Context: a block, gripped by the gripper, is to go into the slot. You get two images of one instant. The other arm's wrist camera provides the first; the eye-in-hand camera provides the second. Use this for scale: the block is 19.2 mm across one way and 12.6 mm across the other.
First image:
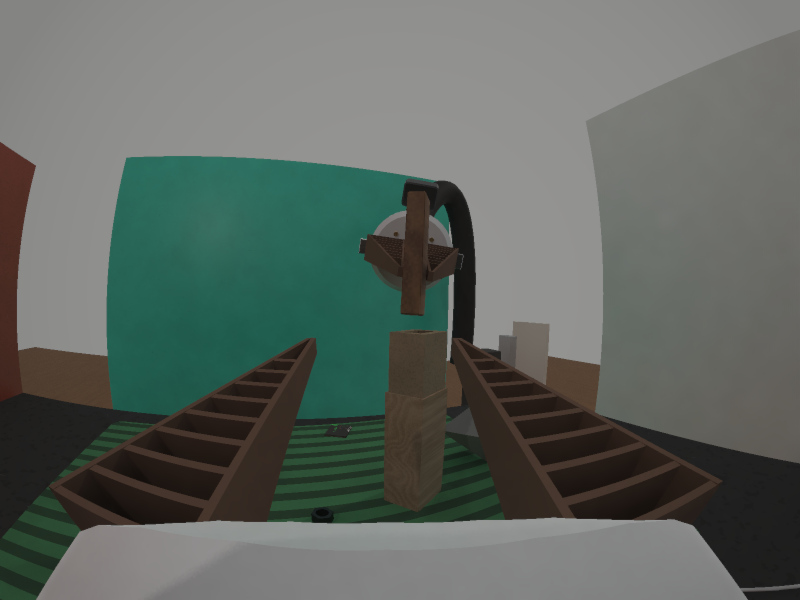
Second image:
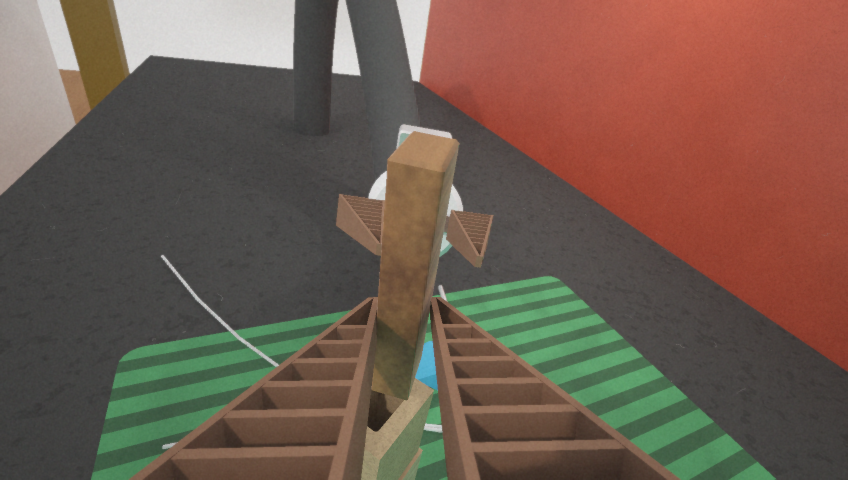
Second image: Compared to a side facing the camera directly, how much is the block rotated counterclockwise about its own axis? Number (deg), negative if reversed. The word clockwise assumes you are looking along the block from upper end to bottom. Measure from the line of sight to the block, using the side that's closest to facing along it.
-11.0

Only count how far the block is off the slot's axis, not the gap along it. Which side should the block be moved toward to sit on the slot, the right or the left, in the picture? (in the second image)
left

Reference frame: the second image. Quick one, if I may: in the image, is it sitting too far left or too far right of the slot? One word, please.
right

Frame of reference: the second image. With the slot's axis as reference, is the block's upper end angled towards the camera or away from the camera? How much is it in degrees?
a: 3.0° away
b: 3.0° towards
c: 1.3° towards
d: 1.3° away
b

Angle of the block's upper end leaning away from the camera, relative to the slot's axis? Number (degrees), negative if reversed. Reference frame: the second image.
-3.0

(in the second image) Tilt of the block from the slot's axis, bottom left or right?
Right

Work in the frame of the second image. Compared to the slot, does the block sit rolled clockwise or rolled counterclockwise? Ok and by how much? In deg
19.1° counterclockwise

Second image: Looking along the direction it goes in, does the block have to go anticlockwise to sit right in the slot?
No

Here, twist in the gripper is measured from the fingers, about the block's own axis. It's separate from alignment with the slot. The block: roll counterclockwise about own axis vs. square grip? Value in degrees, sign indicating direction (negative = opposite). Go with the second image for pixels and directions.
-16.2

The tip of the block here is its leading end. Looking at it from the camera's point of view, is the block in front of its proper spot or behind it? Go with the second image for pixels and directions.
behind
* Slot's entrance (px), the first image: (419, 331)
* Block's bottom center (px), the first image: (412, 315)
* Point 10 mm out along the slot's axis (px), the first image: (419, 316)
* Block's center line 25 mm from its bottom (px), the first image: (414, 277)
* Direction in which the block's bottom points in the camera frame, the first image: [-0.06, 0.99, -0.09]
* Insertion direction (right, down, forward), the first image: [-0.02, 1.00, -0.04]
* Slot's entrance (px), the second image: (379, 400)
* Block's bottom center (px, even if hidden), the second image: (397, 373)
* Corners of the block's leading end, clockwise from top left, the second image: (390, 350), (419, 358), (405, 399), (374, 390)
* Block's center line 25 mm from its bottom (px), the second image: (404, 323)
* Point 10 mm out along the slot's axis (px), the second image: (382, 382)
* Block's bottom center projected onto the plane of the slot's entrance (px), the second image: (393, 393)
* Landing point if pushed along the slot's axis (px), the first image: (412, 332)
